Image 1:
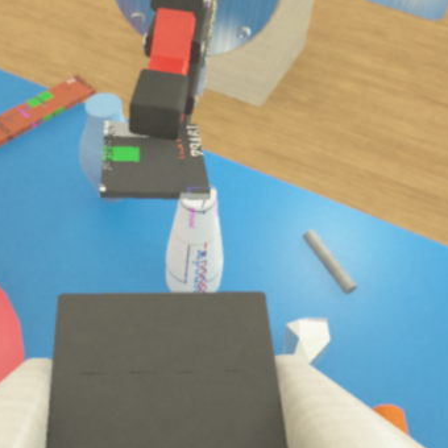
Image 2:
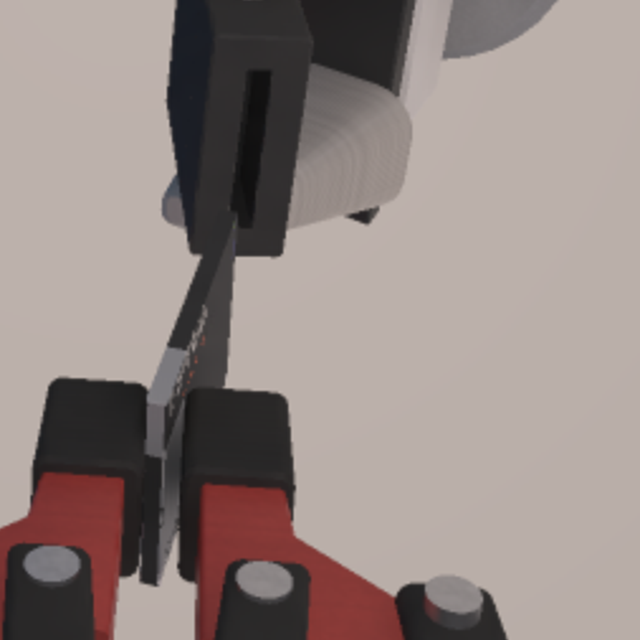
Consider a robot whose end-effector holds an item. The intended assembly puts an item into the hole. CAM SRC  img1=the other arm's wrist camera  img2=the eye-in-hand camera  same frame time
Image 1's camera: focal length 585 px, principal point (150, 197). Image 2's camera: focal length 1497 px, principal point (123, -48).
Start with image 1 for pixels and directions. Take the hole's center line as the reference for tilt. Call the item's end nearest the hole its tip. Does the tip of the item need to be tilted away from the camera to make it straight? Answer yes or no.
yes

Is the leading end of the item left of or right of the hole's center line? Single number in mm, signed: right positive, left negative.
-0.4

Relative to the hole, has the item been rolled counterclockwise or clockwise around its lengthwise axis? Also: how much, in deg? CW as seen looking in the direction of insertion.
counterclockwise, 3°

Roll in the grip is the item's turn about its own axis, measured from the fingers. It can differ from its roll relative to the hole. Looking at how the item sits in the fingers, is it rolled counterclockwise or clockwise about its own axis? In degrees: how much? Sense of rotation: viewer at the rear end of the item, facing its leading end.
0°

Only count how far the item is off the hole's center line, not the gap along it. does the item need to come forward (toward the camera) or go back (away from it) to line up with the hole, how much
forward, 7.0 mm

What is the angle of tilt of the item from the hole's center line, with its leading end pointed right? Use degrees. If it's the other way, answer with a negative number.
1

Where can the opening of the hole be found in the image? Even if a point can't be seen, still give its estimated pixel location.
(161, 308)

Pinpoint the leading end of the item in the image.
(155, 195)

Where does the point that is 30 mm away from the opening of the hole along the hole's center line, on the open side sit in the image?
(156, 174)

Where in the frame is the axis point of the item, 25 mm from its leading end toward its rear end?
(151, 139)

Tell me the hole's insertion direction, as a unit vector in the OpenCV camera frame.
[0.02, 0.81, -0.59]

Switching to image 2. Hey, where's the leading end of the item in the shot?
(223, 295)

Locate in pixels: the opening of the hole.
(249, 151)

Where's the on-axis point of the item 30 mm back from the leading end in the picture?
(157, 482)

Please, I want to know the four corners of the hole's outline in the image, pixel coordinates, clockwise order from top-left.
(247, 70), (272, 71), (251, 229), (228, 228)

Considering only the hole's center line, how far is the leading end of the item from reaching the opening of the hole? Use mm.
29.7 mm

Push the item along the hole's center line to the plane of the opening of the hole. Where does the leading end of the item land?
(197, 151)

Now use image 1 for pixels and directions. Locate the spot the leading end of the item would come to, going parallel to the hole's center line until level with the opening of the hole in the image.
(159, 324)

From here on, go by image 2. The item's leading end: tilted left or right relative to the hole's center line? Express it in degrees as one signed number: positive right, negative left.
19

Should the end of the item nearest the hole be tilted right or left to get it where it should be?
left
